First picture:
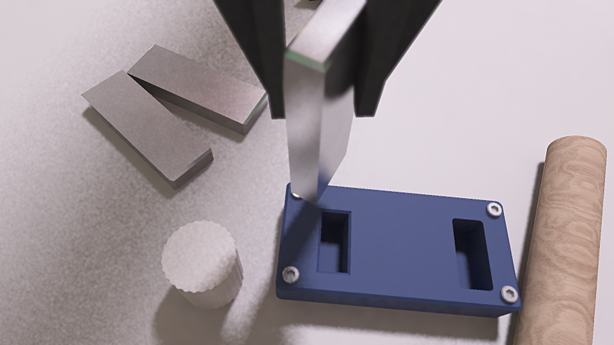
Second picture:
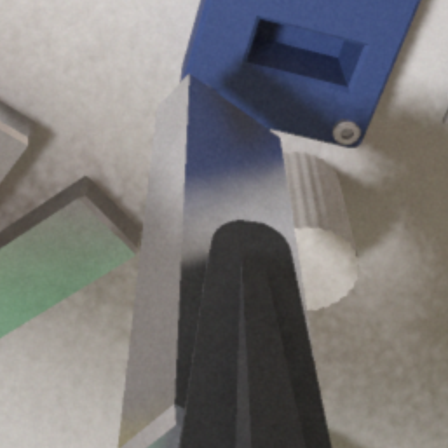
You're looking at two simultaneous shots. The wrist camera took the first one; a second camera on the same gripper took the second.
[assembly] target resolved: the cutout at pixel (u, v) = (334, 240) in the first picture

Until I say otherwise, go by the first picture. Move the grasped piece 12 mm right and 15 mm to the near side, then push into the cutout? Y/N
No. Swing the grasped piece's rear end 2.8° right and 2.8° to the far side, pivoting on its tip. Twist it 24.9° counterclockwise, as seen from its rear end. Then make that move, and slide it straight in.

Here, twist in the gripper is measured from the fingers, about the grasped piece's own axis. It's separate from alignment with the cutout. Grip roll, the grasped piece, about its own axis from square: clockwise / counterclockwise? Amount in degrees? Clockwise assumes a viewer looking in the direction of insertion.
31.0° clockwise
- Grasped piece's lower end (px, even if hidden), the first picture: (319, 174)
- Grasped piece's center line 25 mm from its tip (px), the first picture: (321, 138)
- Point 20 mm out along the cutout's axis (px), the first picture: (341, 221)
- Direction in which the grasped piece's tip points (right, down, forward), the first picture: [-0.01, 0.46, 0.89]
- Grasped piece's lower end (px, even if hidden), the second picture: (219, 119)
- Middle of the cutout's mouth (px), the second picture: (305, 55)
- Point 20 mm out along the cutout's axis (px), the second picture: (315, 98)
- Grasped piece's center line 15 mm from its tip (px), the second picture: (220, 165)
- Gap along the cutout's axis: 21 mm
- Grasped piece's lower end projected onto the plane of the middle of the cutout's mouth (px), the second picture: (220, 71)
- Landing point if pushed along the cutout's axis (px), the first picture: (314, 198)
